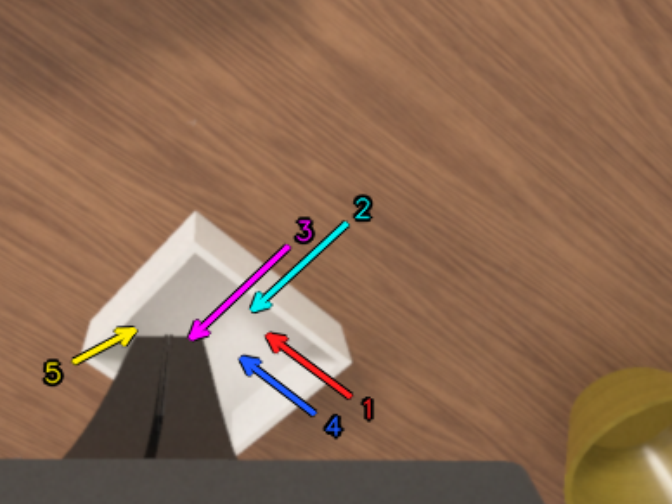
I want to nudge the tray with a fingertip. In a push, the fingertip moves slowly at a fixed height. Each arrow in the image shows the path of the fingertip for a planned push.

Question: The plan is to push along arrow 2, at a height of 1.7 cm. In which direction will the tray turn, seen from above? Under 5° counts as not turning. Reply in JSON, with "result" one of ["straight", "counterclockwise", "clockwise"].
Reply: {"result": "straight"}
